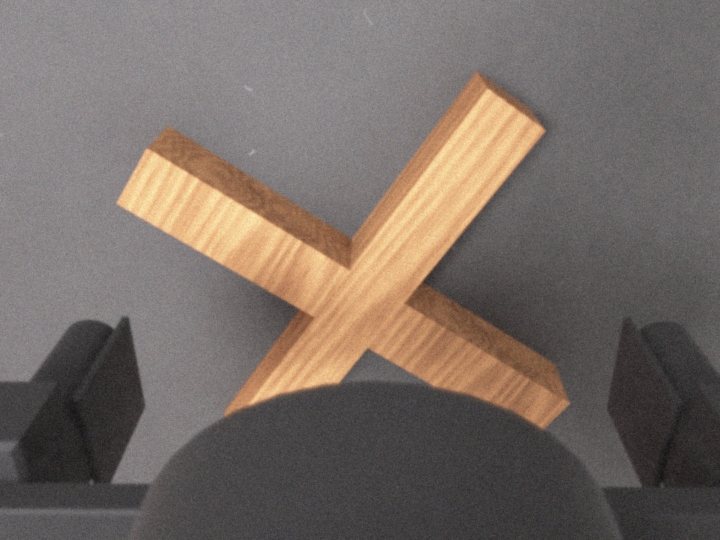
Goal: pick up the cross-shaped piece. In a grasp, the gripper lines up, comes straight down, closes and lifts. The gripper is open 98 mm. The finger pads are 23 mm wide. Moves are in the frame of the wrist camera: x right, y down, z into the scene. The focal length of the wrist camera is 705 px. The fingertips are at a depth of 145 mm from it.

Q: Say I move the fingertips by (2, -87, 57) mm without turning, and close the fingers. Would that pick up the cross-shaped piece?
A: No

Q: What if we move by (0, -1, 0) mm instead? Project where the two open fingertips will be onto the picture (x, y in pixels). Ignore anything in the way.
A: (138, 355) and (614, 357)
